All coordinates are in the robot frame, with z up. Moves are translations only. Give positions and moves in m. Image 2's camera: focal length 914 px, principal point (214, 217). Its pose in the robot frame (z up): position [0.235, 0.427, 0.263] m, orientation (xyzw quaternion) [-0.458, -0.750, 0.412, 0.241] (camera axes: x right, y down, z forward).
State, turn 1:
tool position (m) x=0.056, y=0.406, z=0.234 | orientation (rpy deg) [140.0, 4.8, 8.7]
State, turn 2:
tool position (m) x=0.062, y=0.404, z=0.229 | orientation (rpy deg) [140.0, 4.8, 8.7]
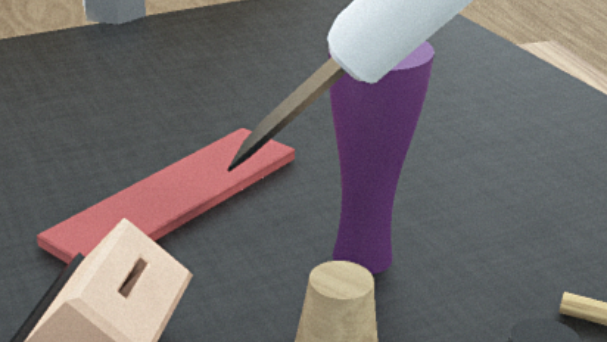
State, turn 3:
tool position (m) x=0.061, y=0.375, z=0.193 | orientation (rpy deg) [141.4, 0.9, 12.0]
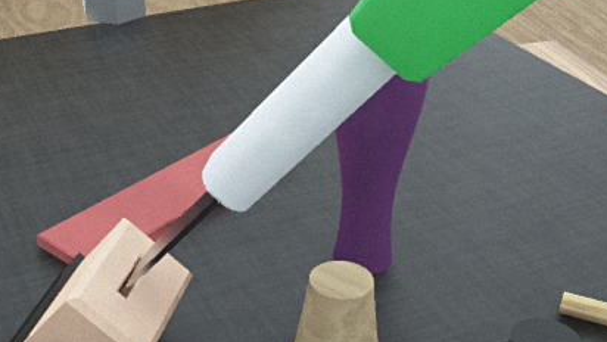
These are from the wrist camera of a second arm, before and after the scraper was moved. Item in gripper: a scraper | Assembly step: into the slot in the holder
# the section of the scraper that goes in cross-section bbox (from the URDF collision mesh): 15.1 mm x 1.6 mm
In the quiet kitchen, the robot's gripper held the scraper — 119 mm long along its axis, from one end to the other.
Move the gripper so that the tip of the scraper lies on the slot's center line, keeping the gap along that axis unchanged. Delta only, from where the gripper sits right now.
x=-0.002, y=0.000, z=-0.001
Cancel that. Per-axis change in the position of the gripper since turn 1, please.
x=0.005, y=-0.031, z=-0.041
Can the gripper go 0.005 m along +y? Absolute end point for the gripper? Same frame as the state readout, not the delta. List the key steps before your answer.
Now at x=0.061, y=0.375, z=0.193
Move by x=0.000, y=0.005, z=0.000
x: 0.061 + 0.000 = 0.061
y: 0.375 + 0.005 = 0.380
z: 0.193 + 0.000 = 0.193
Final answer: x=0.061, y=0.380, z=0.193
